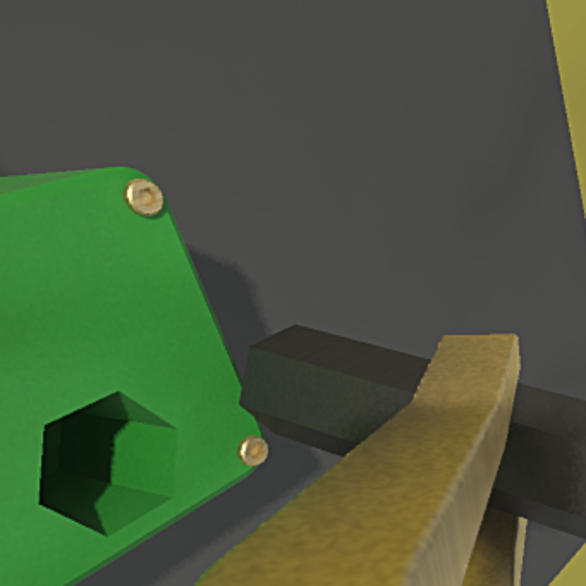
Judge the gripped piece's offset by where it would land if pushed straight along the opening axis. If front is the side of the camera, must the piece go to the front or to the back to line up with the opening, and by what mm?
To the front, 27.1 mm.

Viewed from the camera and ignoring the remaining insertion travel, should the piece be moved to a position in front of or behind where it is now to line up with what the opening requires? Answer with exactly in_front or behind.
in_front

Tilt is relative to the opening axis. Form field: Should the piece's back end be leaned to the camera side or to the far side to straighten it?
The back end should be leaned 6° to the camera side.

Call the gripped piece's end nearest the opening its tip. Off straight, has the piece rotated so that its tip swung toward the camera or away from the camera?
Toward the camera

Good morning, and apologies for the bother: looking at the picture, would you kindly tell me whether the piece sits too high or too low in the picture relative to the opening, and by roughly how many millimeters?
Too high, by 20.4 mm

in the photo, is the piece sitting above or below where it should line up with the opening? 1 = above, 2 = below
1

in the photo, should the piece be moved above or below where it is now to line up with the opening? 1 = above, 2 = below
2

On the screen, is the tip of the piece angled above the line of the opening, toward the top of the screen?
Yes

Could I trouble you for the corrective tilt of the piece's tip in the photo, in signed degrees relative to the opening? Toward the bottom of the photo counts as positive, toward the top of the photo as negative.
+7°

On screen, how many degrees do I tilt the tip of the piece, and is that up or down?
7°, down
